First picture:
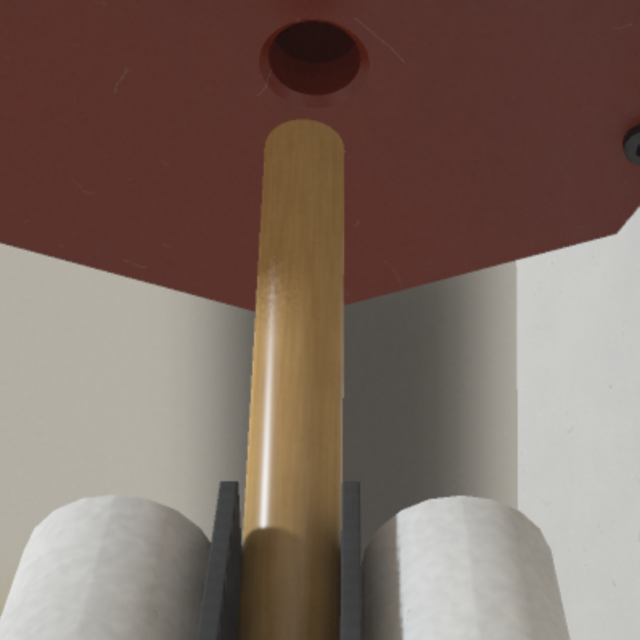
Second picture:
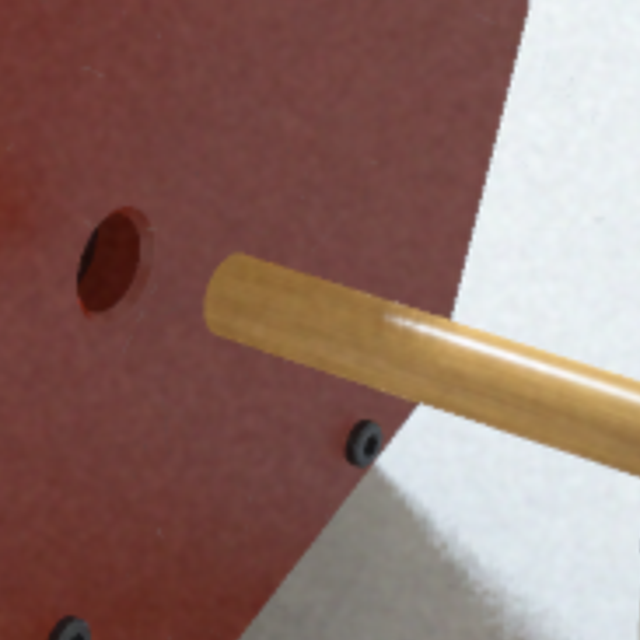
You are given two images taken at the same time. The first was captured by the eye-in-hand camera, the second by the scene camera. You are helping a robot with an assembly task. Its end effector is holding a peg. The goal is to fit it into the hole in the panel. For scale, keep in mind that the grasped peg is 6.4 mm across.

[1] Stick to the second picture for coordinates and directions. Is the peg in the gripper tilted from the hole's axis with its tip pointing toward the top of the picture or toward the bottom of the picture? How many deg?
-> 0°
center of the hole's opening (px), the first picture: [314, 65]
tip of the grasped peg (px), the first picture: [304, 149]
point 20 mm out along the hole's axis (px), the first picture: [310, 235]
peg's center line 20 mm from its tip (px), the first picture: [298, 342]
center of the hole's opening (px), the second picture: [116, 266]
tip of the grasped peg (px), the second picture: [230, 294]
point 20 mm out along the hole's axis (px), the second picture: [327, 336]
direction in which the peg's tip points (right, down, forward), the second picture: [-0.81, -0.29, 0.51]
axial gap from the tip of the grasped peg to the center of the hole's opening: 10.8 mm
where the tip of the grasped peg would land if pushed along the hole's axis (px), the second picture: [118, 257]
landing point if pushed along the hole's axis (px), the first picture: [307, 62]
